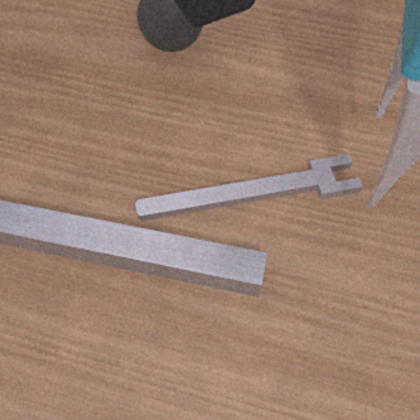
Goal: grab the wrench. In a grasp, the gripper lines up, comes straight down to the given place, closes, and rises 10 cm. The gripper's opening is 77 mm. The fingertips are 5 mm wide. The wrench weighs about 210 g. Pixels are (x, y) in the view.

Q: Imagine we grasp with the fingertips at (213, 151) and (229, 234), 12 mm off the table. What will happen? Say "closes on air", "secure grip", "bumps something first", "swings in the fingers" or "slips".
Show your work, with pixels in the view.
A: Way in: clear.
Between the pads: nothing. They close 3 mm short of it.
Answer: closes on air
